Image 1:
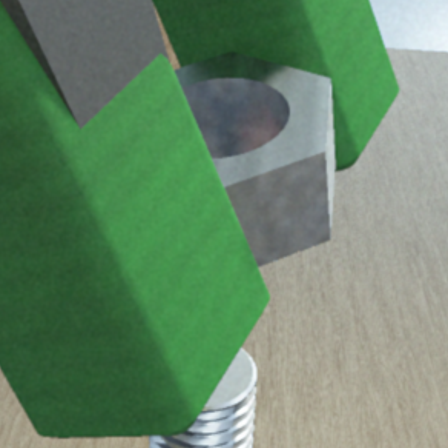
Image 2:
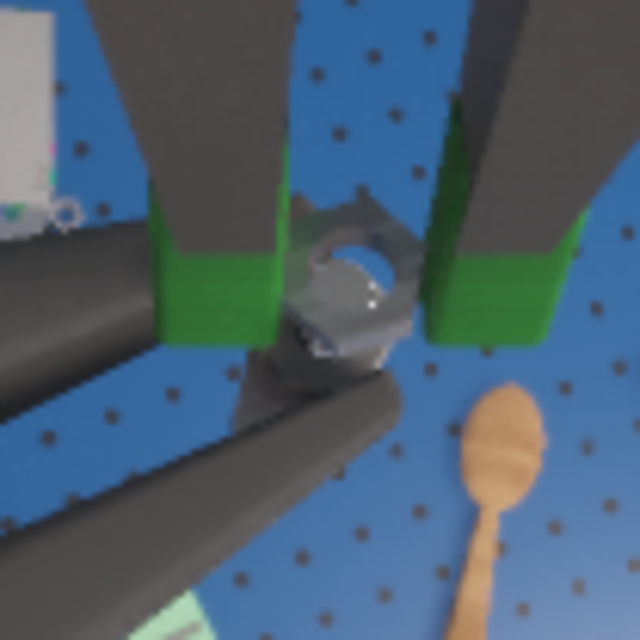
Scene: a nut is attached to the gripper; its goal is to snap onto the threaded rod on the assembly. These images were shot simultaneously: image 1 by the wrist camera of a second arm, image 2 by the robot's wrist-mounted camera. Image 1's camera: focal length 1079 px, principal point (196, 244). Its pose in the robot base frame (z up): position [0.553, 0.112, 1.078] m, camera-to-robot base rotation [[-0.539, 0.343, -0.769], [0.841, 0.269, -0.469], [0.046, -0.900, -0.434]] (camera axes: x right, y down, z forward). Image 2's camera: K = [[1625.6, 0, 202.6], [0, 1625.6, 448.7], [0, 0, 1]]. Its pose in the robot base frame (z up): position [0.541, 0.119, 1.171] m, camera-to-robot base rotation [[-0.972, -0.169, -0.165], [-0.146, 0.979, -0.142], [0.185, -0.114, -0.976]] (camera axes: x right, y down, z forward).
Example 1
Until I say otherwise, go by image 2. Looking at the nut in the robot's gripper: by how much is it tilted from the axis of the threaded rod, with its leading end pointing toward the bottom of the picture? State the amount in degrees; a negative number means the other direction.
6
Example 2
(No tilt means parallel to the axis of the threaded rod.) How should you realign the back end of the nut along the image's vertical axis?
Tilt it down
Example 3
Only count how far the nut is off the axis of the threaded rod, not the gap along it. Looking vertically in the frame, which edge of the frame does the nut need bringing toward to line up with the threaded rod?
The top edge
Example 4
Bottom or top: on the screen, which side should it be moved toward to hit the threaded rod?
top
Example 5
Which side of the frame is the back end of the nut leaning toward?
Left
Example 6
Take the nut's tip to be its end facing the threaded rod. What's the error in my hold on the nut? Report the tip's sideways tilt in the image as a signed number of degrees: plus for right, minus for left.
6°
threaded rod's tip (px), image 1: (202, 369)
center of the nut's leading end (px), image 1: (230, 207)
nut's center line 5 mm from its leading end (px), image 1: (218, 118)
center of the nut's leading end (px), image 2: (353, 288)
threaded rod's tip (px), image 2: (340, 295)
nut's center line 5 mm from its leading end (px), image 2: (351, 269)
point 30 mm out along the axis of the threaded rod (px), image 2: (381, 216)
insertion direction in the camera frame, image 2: [0.00, 0.07, 1.00]
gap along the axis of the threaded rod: 11 mm
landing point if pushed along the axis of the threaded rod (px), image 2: (340, 310)
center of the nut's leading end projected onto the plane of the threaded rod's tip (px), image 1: (223, 375)
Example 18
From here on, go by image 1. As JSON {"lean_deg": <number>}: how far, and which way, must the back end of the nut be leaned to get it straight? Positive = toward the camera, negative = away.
{"lean_deg": -4}
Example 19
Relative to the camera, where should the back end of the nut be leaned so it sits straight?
Away from the camera
